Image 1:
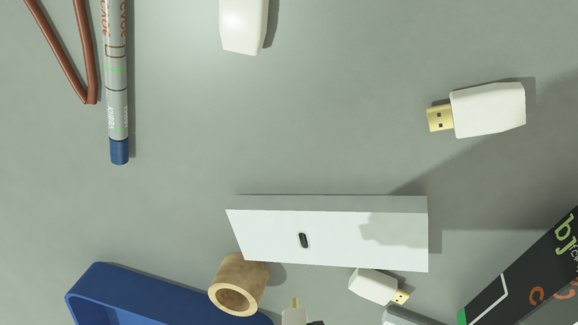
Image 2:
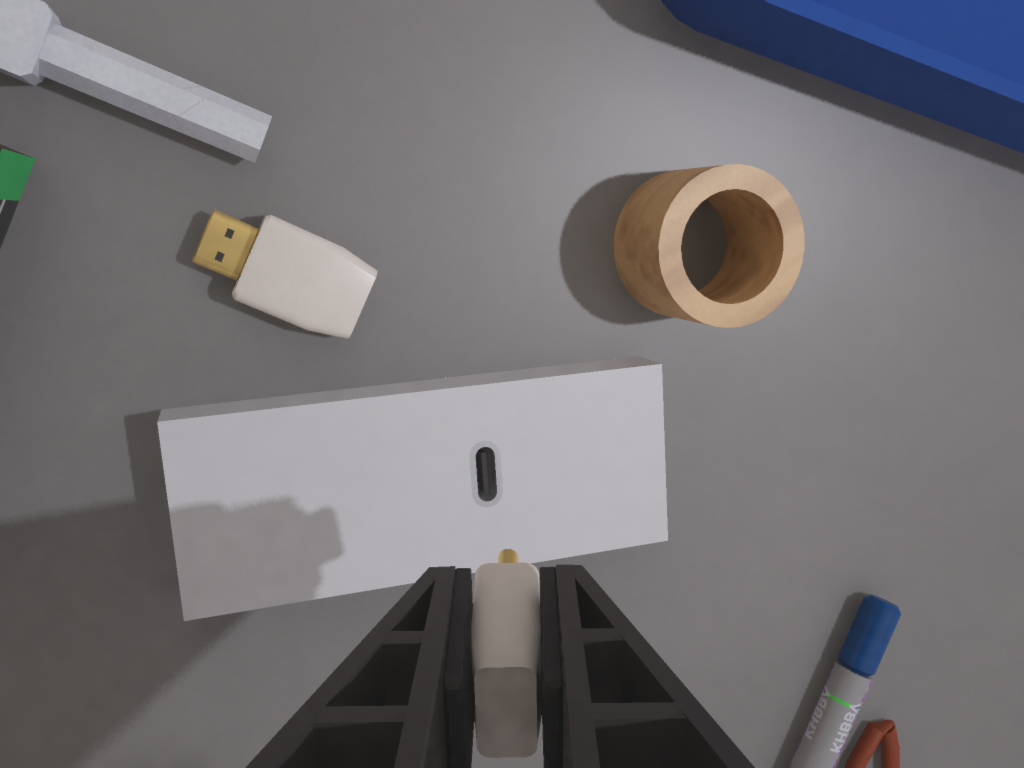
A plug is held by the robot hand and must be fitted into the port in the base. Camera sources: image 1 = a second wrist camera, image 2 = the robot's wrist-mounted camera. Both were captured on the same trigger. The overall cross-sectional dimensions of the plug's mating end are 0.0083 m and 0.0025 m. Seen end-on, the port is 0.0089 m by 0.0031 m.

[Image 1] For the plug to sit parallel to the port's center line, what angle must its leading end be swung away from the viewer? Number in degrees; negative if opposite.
-17
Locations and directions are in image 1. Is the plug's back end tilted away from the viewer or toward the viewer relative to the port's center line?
Toward
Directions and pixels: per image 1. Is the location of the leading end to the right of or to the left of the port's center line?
Right
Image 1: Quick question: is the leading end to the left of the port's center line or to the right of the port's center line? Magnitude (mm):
Right, 4.2 mm
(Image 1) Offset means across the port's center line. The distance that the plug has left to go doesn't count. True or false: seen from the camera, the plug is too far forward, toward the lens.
True
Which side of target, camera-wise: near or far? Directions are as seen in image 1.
Near.
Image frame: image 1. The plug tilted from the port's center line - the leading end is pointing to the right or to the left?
Left
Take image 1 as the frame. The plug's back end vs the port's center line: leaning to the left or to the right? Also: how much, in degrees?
Right, 12°
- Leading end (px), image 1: (296,307)
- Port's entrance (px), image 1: (303,240)
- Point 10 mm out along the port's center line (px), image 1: (297,259)
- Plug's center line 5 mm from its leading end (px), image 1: (296,318)
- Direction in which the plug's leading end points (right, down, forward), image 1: [0.00, -0.37, 0.93]
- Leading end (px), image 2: (508,576)
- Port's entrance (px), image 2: (486,474)
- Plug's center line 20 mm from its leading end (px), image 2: (506,681)
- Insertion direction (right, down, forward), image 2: [-0.28, -0.16, 0.95]
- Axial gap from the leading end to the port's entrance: 32.9 mm
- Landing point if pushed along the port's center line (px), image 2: (450,503)
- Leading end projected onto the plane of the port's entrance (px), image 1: (316,234)
